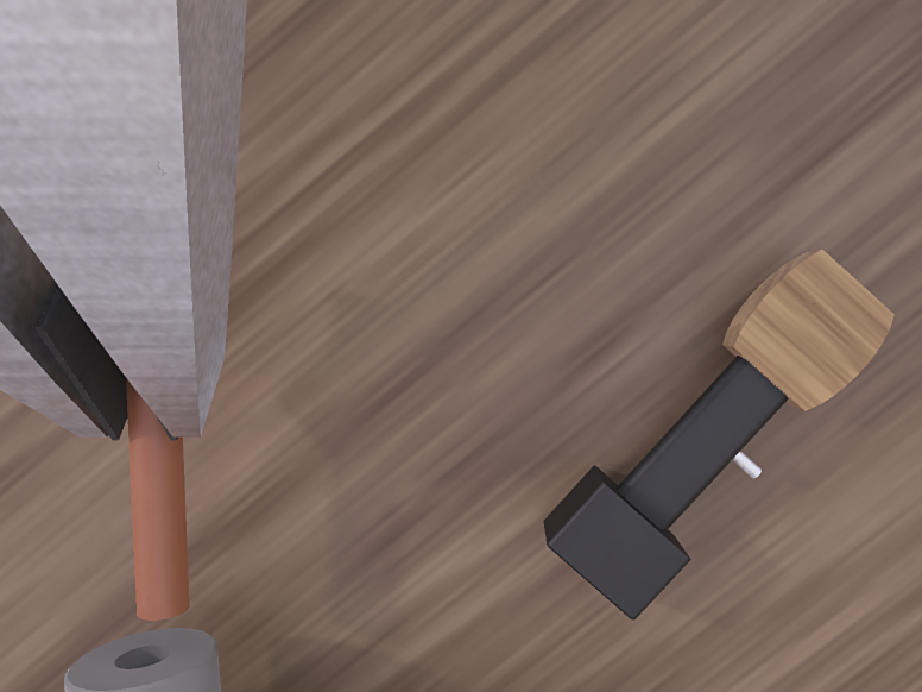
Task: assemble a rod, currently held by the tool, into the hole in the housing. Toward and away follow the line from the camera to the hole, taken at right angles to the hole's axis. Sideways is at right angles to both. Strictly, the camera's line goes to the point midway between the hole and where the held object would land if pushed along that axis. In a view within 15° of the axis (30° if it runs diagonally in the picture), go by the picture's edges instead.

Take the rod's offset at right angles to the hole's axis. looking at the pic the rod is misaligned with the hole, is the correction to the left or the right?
to the left
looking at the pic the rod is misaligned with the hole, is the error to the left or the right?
to the right
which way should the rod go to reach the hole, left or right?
left
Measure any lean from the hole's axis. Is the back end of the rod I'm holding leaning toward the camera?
Yes.
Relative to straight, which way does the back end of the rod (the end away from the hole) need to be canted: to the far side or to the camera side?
Far side
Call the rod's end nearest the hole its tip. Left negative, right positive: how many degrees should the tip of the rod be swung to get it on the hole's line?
2°
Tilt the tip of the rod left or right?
Right
